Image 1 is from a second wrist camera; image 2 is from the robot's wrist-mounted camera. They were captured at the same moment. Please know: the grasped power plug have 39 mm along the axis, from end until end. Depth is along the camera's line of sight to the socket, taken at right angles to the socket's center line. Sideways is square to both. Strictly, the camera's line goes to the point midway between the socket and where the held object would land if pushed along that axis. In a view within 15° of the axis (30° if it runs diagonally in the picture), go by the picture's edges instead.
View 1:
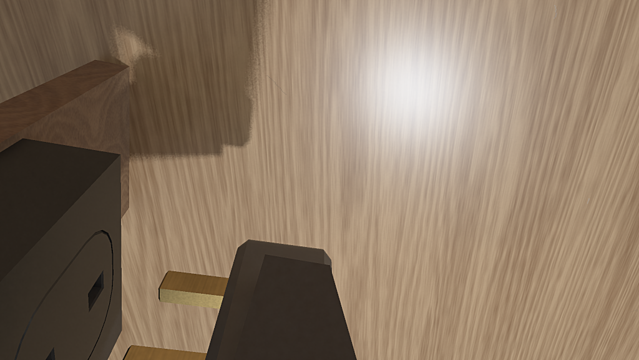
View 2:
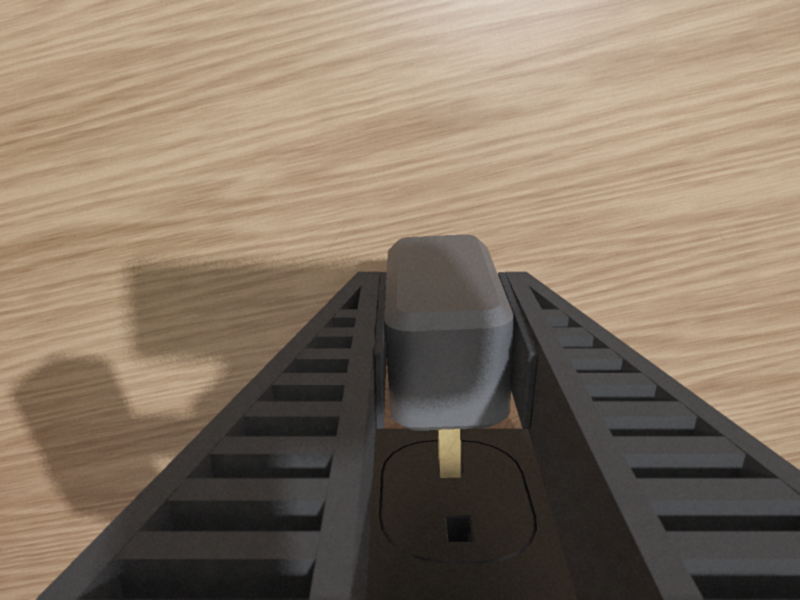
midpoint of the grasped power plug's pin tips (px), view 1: (144,321)
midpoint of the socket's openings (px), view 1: (72,328)
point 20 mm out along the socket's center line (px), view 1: (172,339)
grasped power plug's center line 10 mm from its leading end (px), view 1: (192,326)
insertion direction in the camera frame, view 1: [-0.98, -0.16, -0.13]
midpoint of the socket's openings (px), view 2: (454,493)
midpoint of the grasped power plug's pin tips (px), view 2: (445,436)
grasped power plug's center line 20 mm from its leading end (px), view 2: (443,355)
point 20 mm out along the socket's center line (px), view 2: (457,415)
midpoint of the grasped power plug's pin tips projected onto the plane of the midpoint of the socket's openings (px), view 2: (444,487)
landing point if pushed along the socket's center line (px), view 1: (76,313)

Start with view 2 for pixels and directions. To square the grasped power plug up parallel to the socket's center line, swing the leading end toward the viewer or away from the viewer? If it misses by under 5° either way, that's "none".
none

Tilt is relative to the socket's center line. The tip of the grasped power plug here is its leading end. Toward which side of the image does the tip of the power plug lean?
Right

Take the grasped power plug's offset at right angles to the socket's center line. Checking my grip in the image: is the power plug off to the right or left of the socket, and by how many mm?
Left, 2.4 mm

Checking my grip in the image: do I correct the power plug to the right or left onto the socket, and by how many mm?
Right, 2.4 mm

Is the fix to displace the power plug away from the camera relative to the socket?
No

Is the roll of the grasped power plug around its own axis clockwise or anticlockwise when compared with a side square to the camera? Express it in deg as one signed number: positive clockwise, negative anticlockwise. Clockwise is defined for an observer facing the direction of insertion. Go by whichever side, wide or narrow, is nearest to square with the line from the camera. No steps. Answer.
-3
